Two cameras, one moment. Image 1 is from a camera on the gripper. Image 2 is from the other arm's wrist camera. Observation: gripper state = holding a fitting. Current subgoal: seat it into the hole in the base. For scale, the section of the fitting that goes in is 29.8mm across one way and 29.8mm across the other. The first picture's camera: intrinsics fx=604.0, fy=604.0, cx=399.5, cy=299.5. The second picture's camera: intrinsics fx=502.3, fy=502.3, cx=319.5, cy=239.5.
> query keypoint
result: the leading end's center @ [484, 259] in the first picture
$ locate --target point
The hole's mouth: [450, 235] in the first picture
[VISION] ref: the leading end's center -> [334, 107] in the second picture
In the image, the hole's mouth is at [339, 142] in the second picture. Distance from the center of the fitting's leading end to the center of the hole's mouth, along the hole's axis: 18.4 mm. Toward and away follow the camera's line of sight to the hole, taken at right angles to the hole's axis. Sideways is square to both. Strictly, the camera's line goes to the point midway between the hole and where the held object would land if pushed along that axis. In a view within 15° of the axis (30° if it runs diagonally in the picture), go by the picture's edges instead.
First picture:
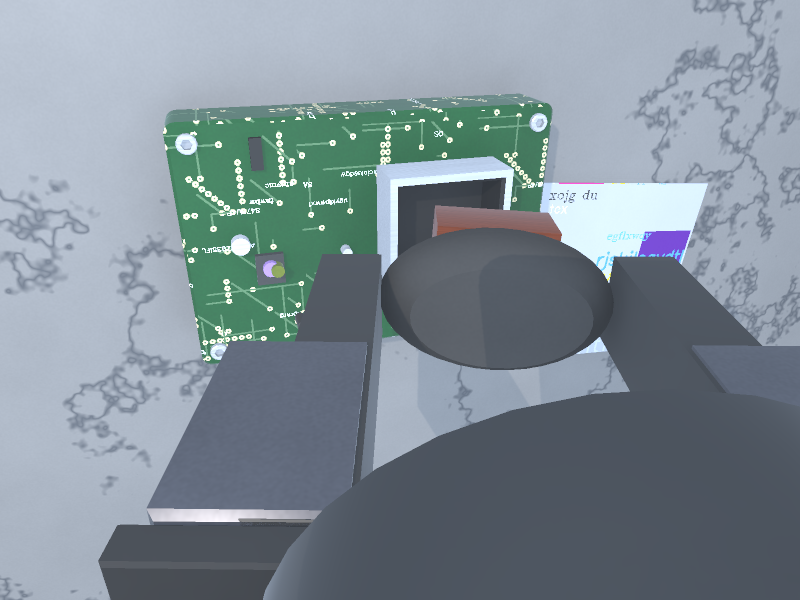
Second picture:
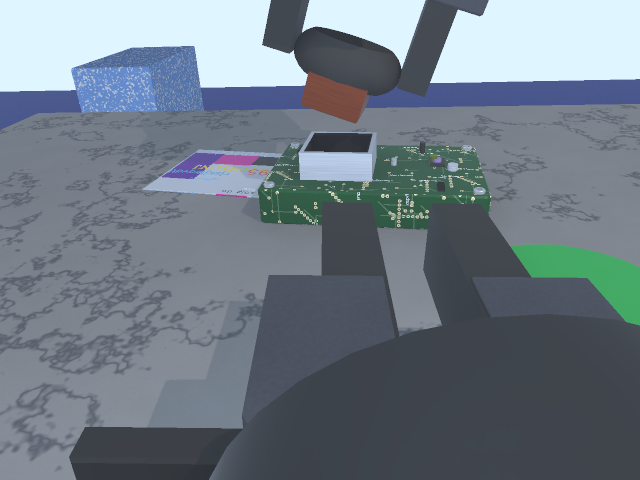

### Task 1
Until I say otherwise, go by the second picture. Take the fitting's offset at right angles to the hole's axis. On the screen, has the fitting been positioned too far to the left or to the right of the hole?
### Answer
It has been positioned too far to the left.

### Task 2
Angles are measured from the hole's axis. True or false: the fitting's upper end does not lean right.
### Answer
false

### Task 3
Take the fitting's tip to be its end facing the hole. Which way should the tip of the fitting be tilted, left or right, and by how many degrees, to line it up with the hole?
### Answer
Right, 17 degrees

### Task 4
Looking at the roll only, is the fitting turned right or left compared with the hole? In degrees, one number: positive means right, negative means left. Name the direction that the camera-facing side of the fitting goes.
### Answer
-3

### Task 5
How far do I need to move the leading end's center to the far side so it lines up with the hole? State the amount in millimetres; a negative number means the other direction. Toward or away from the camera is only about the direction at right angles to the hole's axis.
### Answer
0

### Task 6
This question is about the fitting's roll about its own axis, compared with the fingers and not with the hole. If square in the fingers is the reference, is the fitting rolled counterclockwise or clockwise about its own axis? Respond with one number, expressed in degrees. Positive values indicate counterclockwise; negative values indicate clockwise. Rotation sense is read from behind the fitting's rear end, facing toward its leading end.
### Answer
-3

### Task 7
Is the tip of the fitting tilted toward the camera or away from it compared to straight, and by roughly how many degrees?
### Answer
Away from the camera, 4°

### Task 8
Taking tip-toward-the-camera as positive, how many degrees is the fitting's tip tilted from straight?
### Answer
-4 degrees
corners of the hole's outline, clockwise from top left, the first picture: [401, 189], [502, 180], [494, 276], [400, 288]
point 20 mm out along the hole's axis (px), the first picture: [477, 262]
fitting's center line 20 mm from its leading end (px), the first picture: [493, 291]
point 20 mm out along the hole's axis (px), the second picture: [339, 104]
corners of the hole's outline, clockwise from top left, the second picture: [316, 133], [370, 133], [366, 151], [305, 150]
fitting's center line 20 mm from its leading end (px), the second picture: [345, 69]
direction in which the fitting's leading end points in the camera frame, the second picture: [-0.26, 0.82, 0.52]
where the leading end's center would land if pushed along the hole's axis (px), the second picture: [334, 141]
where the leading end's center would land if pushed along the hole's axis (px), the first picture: [458, 234]

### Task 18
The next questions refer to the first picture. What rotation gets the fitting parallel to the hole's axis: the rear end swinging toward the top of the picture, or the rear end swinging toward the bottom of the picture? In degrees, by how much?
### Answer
12 deg up
